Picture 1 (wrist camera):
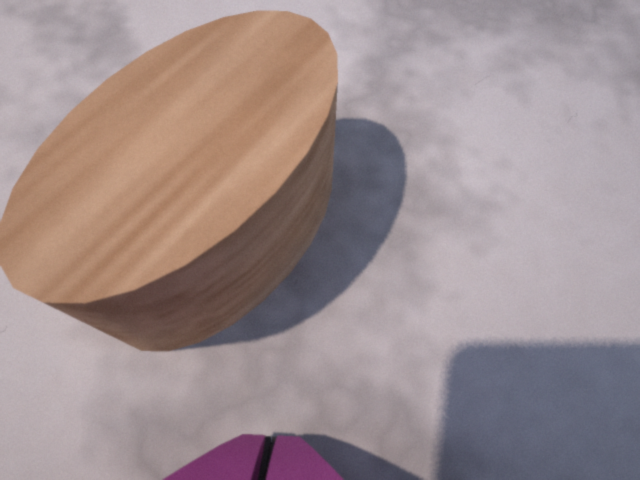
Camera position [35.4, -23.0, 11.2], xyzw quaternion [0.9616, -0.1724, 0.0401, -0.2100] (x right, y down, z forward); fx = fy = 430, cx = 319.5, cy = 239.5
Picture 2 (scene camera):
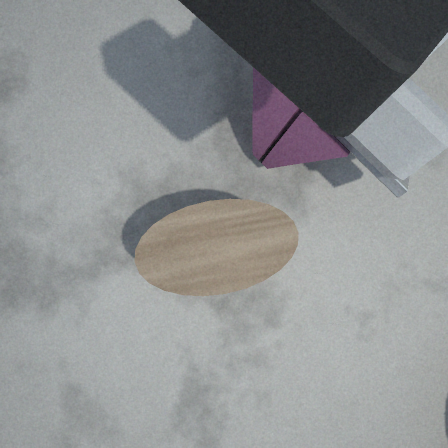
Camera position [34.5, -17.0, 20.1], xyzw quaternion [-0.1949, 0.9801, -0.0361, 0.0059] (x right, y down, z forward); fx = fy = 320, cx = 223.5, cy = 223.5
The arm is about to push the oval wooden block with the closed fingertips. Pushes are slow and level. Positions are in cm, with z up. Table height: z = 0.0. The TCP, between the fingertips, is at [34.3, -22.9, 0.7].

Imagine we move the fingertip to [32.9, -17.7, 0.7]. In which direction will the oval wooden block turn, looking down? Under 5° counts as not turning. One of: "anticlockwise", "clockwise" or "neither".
clockwise

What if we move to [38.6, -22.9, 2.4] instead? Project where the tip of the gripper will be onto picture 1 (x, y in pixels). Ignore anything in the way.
[466, 368]
